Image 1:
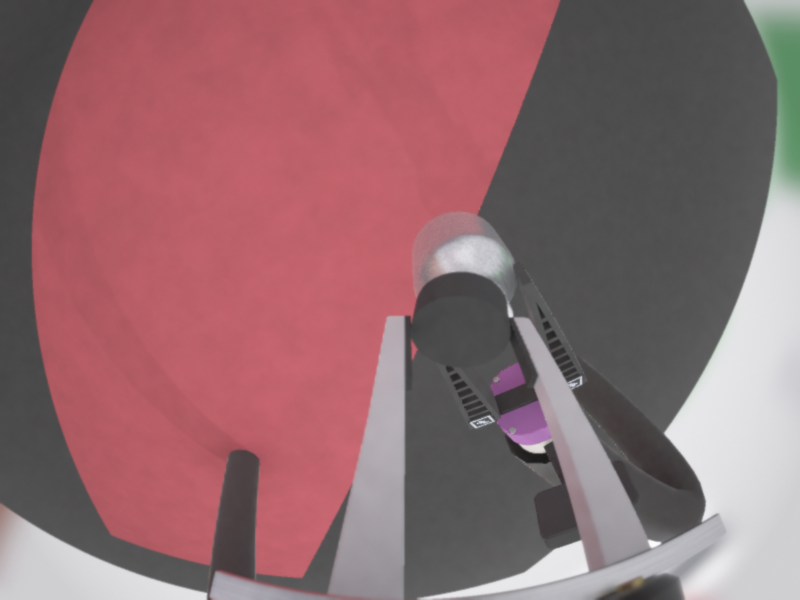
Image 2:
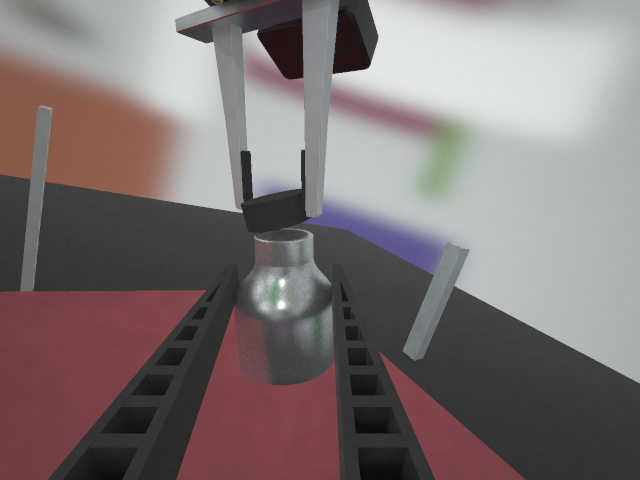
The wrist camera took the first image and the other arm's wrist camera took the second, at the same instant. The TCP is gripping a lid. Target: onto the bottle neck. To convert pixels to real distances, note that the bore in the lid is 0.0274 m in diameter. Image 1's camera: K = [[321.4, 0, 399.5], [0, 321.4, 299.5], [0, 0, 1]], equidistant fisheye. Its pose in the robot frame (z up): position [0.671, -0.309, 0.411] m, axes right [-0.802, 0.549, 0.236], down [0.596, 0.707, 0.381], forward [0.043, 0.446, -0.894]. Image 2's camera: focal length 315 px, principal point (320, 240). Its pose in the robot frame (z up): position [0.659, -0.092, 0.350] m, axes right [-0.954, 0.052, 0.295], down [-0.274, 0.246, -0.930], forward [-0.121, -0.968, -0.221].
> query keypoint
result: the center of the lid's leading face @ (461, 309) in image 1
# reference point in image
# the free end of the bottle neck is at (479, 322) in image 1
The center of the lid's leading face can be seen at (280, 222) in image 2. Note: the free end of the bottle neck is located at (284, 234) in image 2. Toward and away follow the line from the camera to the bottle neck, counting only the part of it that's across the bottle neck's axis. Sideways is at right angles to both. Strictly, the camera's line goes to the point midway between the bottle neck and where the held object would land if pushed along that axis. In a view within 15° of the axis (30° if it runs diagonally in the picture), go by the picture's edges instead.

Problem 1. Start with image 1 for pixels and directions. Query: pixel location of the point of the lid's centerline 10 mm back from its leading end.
(460, 329)
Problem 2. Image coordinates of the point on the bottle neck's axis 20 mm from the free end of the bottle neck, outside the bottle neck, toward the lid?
(490, 359)
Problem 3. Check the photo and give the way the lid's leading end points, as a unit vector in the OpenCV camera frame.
[0.18, -0.63, 0.76]
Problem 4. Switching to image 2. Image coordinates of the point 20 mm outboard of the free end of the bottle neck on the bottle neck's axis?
(282, 190)
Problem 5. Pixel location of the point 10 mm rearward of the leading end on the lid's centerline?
(275, 202)
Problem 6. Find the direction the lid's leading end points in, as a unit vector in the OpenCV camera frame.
[0.20, 0.94, 0.26]
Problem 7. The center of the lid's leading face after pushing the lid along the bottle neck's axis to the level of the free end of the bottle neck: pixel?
(280, 229)
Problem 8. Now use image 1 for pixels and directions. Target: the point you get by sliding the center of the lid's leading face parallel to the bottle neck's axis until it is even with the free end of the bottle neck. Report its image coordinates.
(460, 304)
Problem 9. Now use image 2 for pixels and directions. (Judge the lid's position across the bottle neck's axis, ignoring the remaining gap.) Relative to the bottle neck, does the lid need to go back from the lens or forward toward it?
Forward toward the lens, 11.8 mm.
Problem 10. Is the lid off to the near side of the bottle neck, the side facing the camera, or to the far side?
far
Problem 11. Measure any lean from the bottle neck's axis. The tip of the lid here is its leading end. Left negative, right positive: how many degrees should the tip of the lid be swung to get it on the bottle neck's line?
-12°
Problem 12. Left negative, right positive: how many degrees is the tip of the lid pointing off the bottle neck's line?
12°
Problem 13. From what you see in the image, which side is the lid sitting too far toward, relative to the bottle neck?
The left
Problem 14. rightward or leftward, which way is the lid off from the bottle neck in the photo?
leftward
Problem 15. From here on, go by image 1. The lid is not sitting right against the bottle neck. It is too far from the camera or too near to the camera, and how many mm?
Too near to the camera, by 10.8 mm.
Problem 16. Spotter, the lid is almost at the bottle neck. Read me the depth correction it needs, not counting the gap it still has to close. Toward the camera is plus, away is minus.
-10.8 mm
